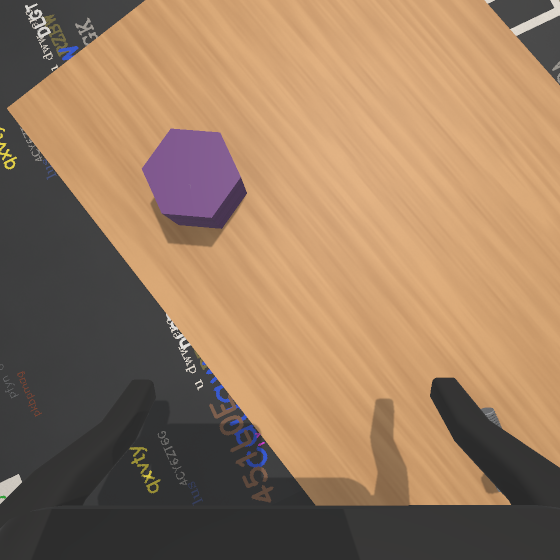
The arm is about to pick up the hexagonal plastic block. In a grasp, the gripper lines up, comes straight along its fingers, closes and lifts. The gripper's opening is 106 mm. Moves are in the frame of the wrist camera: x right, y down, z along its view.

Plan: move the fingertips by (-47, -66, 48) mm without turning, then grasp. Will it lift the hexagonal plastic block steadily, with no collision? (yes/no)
no

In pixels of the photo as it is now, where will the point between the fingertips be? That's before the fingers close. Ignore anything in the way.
(197, 233)

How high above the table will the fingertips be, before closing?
11 mm
